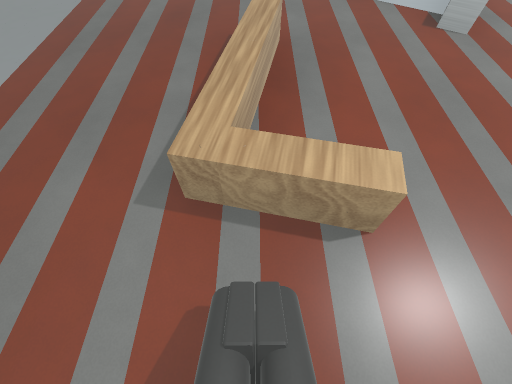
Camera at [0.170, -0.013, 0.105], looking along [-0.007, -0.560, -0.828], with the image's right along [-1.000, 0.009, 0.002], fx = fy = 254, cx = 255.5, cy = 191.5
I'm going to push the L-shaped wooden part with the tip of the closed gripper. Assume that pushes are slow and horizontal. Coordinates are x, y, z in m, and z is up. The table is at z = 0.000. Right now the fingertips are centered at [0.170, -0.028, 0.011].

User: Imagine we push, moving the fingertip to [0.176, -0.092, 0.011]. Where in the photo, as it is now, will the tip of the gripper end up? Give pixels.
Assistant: [241, 164]

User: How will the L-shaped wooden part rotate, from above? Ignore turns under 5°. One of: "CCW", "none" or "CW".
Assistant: none
